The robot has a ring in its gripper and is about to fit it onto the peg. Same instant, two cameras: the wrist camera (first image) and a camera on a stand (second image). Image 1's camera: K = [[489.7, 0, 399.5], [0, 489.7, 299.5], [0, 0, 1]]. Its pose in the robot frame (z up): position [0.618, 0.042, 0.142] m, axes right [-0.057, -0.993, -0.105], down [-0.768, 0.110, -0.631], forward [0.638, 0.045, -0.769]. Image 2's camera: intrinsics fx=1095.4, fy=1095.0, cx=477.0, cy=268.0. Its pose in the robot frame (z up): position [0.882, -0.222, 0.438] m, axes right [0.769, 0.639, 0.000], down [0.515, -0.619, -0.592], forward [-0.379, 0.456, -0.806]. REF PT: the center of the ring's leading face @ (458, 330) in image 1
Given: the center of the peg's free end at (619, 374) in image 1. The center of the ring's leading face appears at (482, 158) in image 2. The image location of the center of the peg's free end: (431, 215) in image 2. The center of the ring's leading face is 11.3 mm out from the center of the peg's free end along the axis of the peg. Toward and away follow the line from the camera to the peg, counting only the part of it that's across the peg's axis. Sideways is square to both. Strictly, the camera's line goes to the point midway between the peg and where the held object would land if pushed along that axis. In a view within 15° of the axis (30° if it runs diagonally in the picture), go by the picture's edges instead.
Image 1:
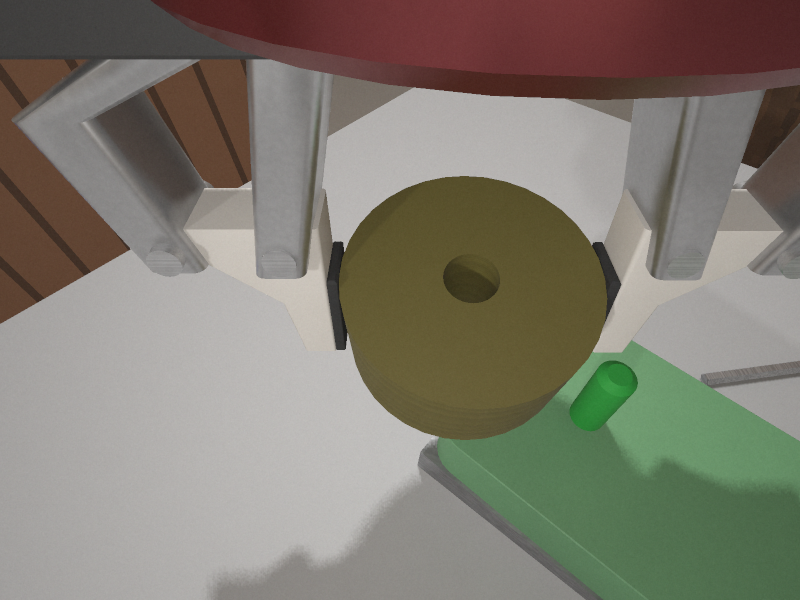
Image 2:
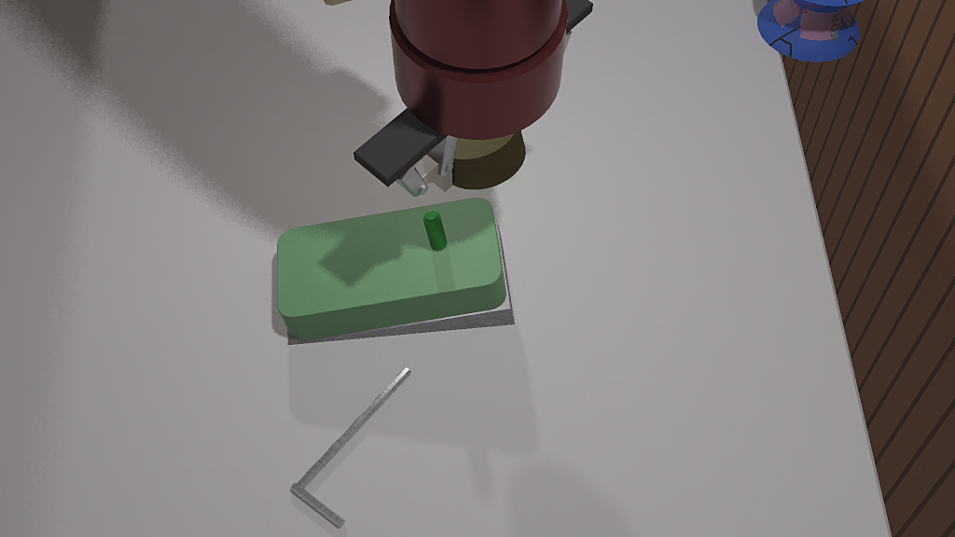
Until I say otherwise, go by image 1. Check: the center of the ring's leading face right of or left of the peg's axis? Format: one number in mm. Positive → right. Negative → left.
-29.9

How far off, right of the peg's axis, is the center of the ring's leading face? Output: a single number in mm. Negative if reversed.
-29.9
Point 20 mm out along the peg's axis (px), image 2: (423, 187)

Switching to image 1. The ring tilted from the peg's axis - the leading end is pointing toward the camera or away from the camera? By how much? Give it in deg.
6 degrees away

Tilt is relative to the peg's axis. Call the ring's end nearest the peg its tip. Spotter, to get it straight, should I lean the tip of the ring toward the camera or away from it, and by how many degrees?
Toward the camera, 6°
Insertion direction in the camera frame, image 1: [0.01, 0.57, 0.82]
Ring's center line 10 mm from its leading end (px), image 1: (464, 306)
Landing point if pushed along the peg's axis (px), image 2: (485, 174)

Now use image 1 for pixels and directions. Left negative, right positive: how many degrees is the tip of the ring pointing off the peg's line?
-3°
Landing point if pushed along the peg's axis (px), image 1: (453, 359)
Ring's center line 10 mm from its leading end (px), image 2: (478, 142)
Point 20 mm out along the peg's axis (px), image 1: (664, 321)

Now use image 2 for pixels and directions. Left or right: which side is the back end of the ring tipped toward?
Left
